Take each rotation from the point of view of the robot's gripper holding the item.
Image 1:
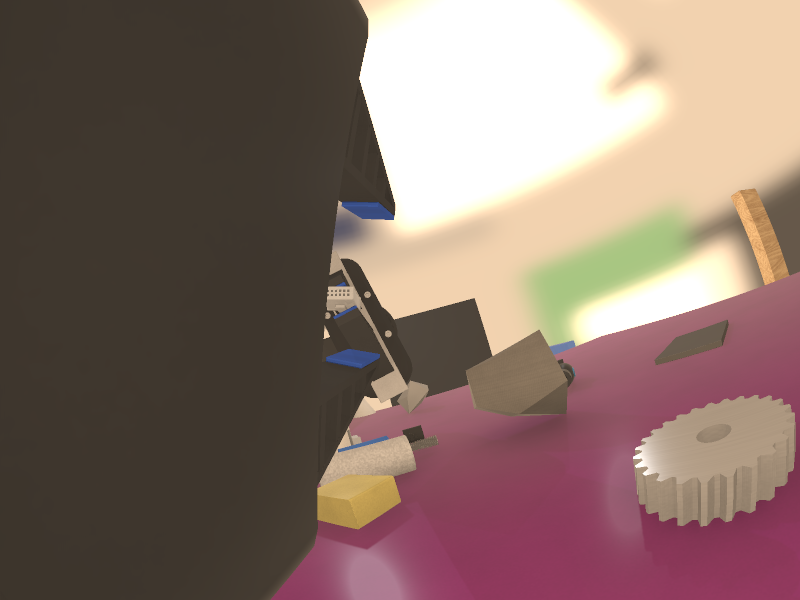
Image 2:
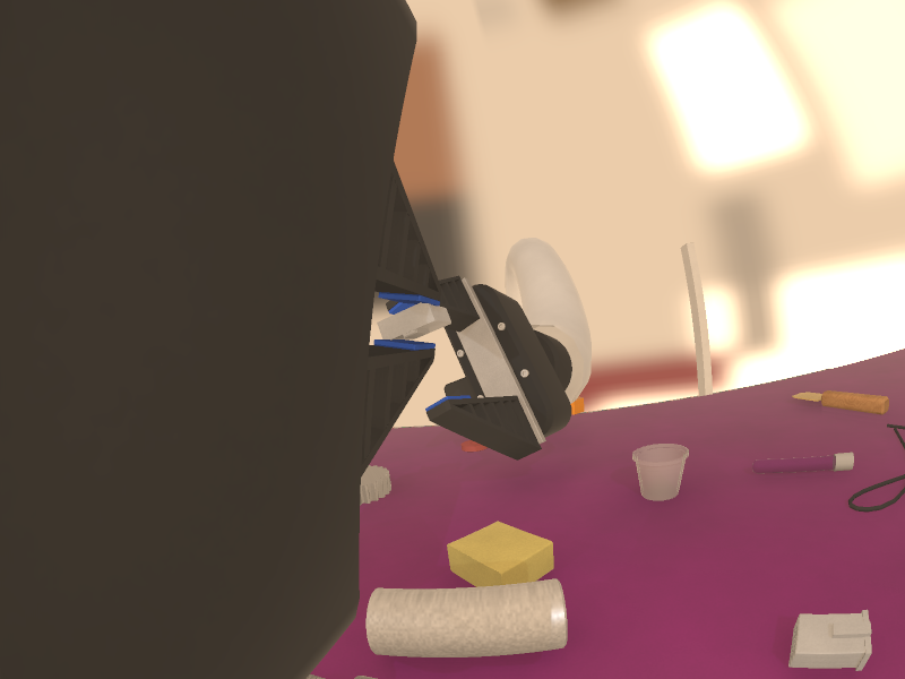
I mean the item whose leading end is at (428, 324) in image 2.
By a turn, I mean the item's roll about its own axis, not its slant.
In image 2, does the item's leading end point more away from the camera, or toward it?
away
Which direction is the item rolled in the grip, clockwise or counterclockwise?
counterclockwise
